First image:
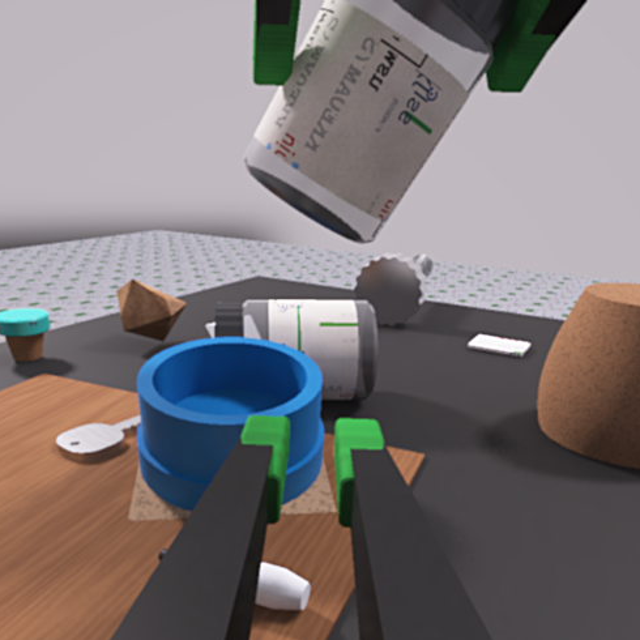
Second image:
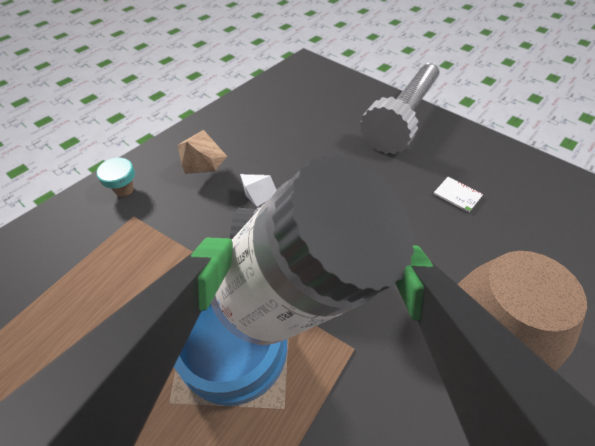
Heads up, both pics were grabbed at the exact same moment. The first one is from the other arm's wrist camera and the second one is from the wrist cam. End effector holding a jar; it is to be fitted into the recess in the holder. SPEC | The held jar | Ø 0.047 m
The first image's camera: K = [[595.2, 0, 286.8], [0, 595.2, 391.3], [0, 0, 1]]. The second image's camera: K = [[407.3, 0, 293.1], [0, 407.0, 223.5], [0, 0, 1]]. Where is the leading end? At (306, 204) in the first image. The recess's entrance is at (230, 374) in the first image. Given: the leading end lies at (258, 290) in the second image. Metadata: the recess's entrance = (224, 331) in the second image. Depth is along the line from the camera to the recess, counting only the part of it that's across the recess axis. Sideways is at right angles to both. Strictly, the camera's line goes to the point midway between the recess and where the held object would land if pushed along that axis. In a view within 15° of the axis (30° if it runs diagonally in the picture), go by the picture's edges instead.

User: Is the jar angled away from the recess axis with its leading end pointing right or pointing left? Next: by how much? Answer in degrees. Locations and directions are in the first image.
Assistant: left, 29°
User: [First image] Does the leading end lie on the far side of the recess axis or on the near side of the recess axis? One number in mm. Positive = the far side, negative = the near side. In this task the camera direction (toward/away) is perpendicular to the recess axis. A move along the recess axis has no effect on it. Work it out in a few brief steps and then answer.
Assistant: The first image: leading end at (306, 204), recess at (230, 374)
The second image: leading end at (258, 290), recess at (224, 331)
Let g be the gap along the axis, d the offset away from the first image's camera, and s the offset to the right in the first image
s ≈ 24.1 mm
In the first image it looks 52.0 mm out along the axis: 0.88 g + 0.47 d - 0.03 s = 52.0
In the second image it looks 20.8 mm across the axis (right is positive): 0.64 d + 0.77 s = 20.8
Solving: g = 58.0 mm, d = 3.5 mm
Answer: 3.5
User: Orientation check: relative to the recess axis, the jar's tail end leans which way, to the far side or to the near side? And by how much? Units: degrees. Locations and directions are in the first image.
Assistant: far side, 2°
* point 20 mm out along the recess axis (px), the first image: (229, 321)
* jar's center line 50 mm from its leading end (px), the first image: (402, 43)
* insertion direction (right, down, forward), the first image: [-0.03, 0.87, 0.49]
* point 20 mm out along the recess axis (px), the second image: (218, 320)
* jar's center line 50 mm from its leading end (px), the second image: (318, 246)
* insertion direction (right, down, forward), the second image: [0.02, 0.52, 0.86]
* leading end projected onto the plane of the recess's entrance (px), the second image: (268, 330)
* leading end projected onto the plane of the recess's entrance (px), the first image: (299, 371)
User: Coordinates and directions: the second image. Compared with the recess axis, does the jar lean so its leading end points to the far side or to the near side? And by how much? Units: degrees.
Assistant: far side, 15°
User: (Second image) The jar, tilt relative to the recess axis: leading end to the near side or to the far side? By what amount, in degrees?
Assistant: far side, 15°
